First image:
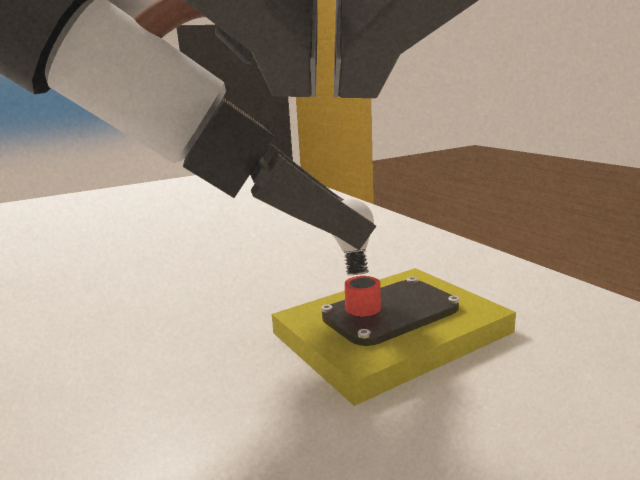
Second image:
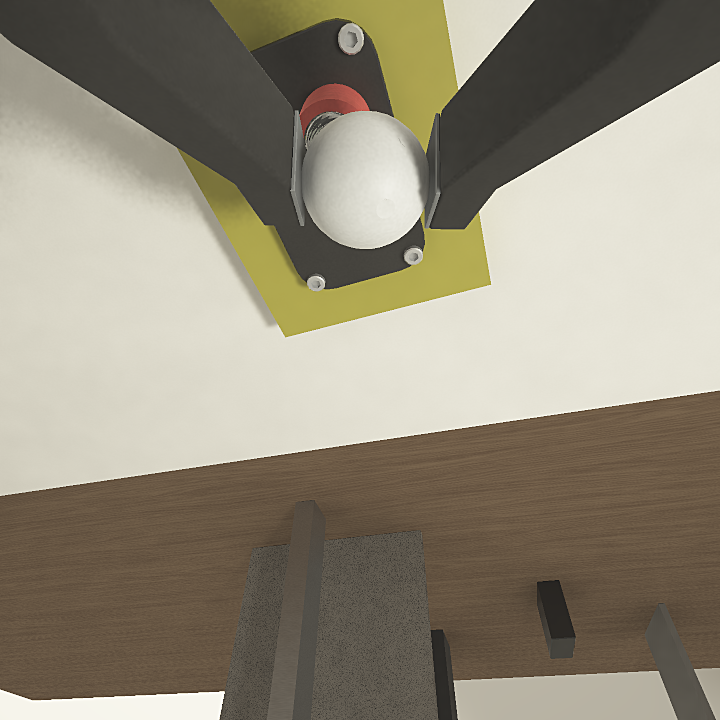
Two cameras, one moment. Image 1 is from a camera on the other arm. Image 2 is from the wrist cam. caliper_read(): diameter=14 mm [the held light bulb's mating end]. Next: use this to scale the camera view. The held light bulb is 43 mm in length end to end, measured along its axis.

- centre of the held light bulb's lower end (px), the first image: (357, 273)
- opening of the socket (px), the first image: (362, 282)
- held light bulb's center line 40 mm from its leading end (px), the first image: (348, 205)
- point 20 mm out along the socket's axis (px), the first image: (361, 250)
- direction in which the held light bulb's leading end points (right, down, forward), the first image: [0.13, 0.99, 0.04]
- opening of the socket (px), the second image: (332, 142)
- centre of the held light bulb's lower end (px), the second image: (331, 140)
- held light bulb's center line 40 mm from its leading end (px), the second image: (379, 201)
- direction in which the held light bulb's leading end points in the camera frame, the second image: [-0.28, -0.64, 0.72]
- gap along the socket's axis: 6.2 mm
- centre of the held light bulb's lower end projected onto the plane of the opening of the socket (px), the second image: (332, 132)
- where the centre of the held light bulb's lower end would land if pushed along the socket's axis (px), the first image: (358, 283)

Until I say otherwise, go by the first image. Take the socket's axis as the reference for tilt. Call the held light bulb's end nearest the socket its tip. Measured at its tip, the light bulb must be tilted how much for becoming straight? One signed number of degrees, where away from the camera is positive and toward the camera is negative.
+16°

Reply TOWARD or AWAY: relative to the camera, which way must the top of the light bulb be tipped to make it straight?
TOWARD
